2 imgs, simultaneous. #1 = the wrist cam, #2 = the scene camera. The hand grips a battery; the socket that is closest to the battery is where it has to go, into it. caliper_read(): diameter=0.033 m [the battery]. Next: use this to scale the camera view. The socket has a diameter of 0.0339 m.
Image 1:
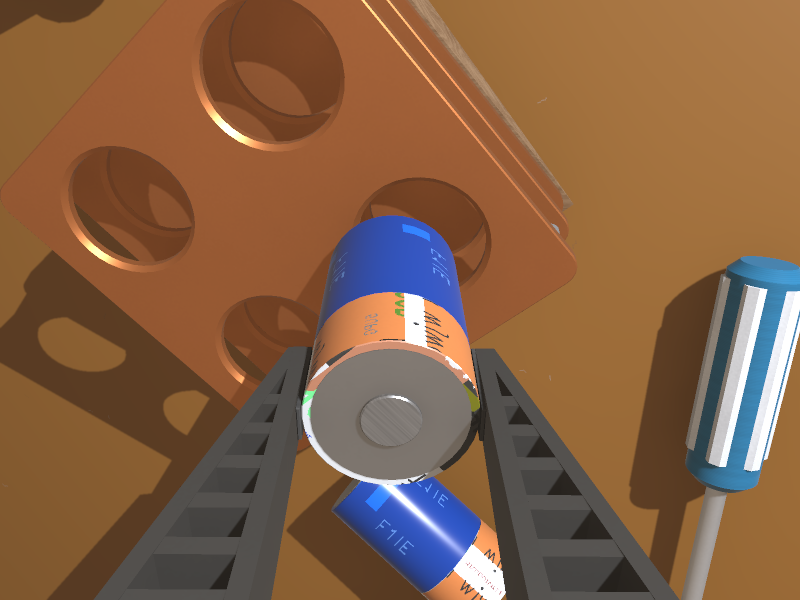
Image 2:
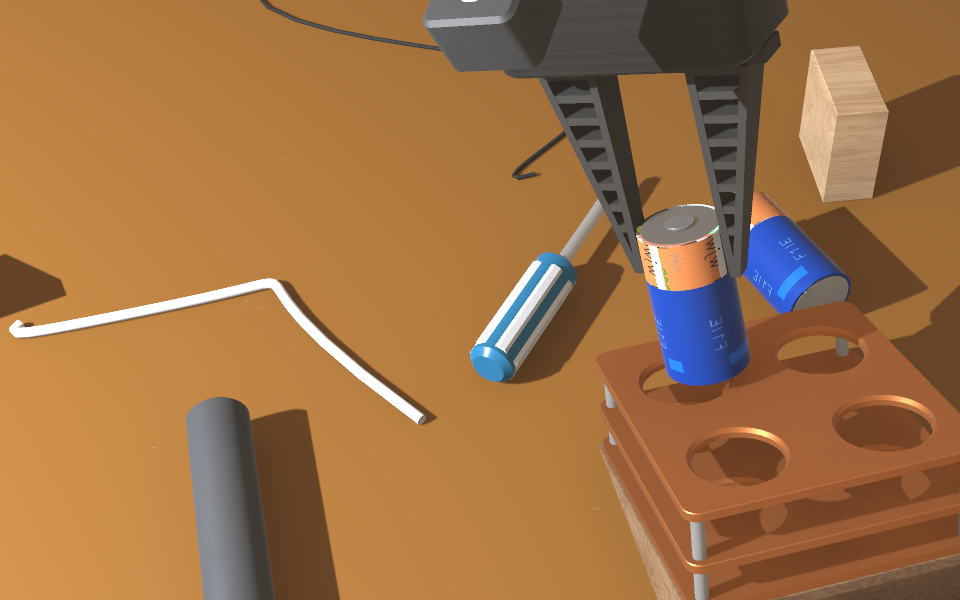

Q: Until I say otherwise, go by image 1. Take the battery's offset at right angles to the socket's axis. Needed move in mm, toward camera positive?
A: 8 mm
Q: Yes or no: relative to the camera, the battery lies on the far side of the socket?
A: Yes
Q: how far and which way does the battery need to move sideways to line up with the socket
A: 6 mm right
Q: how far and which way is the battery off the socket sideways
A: 6 mm left
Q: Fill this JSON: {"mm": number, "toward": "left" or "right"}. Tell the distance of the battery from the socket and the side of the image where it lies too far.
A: {"mm": 6, "toward": "left"}
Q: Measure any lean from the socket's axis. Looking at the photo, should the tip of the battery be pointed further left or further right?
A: It should be pointed further right.
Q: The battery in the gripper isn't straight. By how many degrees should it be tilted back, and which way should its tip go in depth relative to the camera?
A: 5°, tip toward the camera
